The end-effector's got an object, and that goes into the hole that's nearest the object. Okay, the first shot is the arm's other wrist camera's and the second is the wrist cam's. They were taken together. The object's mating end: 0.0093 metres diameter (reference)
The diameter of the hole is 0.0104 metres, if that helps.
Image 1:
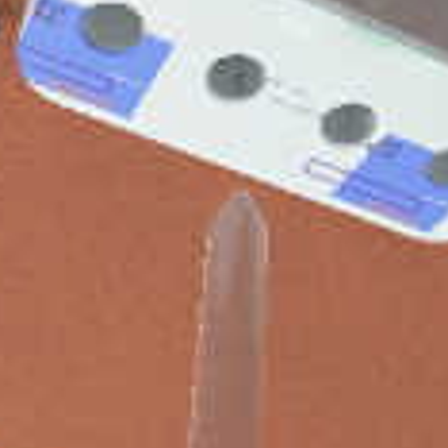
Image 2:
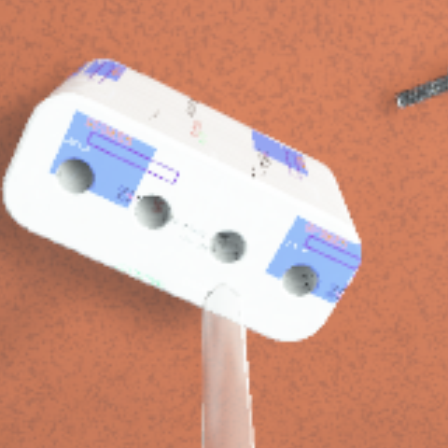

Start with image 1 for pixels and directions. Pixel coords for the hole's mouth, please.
[237, 80]
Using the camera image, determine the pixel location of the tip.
[240, 192]
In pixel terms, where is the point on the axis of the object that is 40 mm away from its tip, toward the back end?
[226, 411]
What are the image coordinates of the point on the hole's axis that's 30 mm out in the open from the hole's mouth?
[234, 211]
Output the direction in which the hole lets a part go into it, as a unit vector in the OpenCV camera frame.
[0.04, -0.78, 0.62]
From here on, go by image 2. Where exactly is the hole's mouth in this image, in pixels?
[227, 248]
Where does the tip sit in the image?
[222, 286]
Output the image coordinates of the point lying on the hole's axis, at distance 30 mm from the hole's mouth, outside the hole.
[226, 299]
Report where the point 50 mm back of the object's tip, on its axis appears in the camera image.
[227, 418]
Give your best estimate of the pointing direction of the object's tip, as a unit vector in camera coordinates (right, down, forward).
[-0.03, -0.37, 0.93]
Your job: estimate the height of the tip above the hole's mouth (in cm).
2.52 cm
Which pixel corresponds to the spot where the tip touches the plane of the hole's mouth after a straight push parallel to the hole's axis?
[223, 245]
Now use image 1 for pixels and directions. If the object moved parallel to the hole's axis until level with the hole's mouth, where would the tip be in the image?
[243, 84]
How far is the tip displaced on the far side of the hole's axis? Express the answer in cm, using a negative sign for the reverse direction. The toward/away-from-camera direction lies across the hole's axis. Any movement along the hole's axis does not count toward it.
0.10
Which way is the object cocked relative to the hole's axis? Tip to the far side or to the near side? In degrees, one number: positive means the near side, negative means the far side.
-2
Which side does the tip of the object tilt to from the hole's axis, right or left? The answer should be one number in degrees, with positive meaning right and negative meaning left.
2
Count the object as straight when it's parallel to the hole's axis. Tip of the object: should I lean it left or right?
Left.
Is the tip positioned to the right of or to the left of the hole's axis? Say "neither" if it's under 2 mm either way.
neither
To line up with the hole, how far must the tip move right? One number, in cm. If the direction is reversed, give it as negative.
-0.10
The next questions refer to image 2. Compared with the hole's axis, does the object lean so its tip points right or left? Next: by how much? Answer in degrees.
Left, 2°
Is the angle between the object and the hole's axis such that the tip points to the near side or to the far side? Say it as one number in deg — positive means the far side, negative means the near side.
-2
